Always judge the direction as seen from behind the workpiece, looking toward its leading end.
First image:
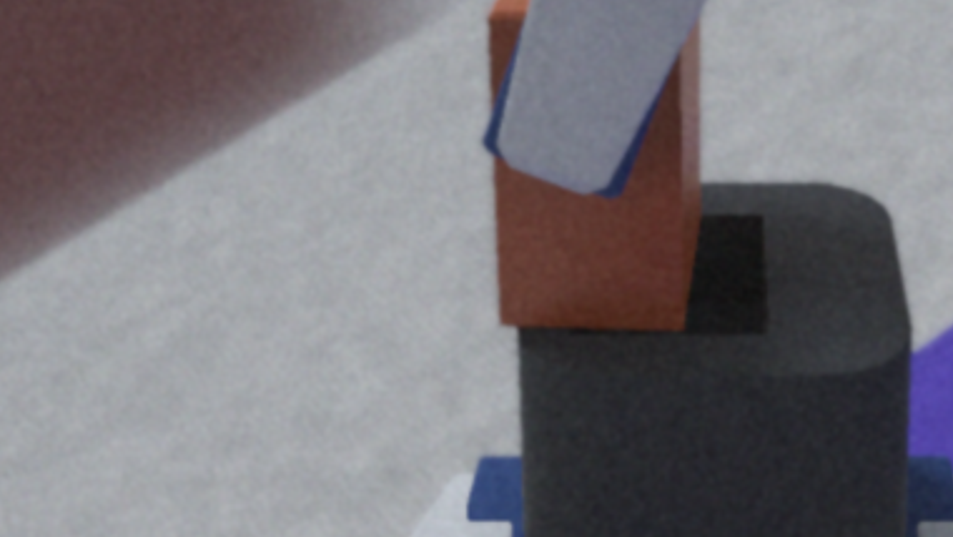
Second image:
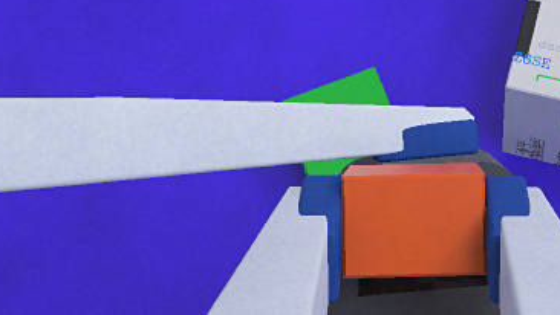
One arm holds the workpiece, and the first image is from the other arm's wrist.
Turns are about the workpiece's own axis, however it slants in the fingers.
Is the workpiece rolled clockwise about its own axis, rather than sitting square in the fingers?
No

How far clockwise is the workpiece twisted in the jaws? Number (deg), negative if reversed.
-1.6
